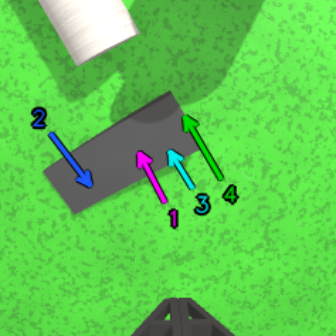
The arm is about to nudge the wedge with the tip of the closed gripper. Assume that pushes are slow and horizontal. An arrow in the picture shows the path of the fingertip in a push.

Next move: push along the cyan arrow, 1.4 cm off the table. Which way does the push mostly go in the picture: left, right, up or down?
up

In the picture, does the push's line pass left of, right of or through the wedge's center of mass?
Right of it

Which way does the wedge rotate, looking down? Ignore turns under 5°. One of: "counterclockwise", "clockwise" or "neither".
counterclockwise
